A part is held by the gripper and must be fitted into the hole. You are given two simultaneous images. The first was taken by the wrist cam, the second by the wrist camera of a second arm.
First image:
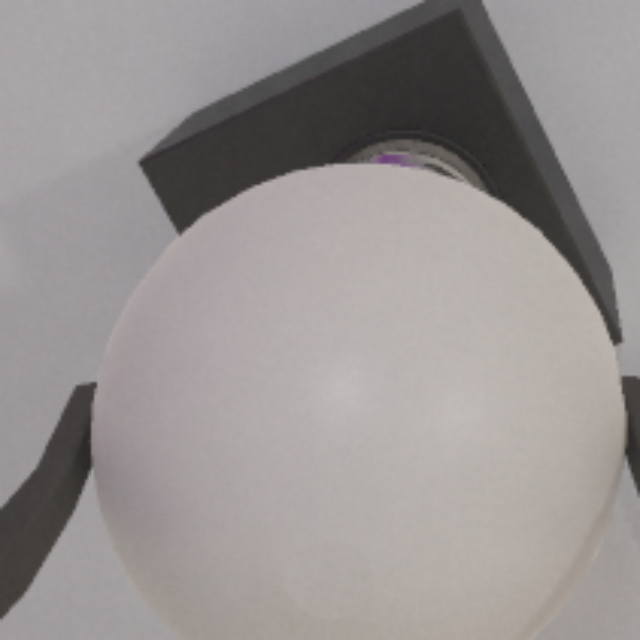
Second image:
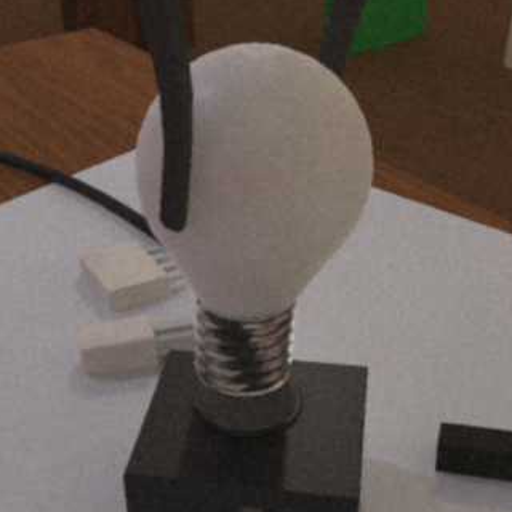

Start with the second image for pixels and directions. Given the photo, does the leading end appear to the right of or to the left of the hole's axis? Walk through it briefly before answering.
Leading end at [242, 371], hole at [246, 398]
Gap along the axis ≈ 8.0 mm
Pushed straight in, it lands at [242, 395]
Its miss has a component of 4.6 px to the left
Scale that way ≈ 3.66 px/mm
Offset = 4.6 / 3.66 = 1.3 mm
So: Left
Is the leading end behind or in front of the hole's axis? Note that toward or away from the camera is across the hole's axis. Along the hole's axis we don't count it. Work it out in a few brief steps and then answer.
The second image: leading end at [242, 371], hole at [246, 398]
The first image: leading end at [405, 230], hole at [406, 226]
Let g be the gap along the axis, d the offset away from the second image's camera, and s the offset to the right in the second image
s ≈ -1.3 mm
In the second image it looks 7.2 mm out along the axis: 0.78 g + 0.62 d = 7.2
In the first image it looks 0.7 mm out along the axis: 0.32 g - 0.74 d + 0.59 s = 0.7
Solving: g = 8.0 mm, d = 1.5 mm
So: Behind
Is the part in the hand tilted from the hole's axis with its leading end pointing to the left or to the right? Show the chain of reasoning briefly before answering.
Leading end at [242, 371]
50 mm back along its center line: [251, 201]
If it were straight, that would be at [242, 201]
The difference has a component of 8.9 px to the right
At about 4.25 px/mm, that's 8.9 / 4.25 = 2.1 mm
Its tail end leans asin(2.1 / 50) = 2° that way, so its leading end points to the left
So: Left
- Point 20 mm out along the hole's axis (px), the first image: [392, 271]
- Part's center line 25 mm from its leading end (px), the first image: [390, 298]
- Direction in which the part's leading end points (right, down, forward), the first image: [0.02, -0.30, 0.95]
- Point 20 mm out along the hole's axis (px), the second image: [247, 338]
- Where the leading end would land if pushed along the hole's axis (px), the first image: [410, 214]
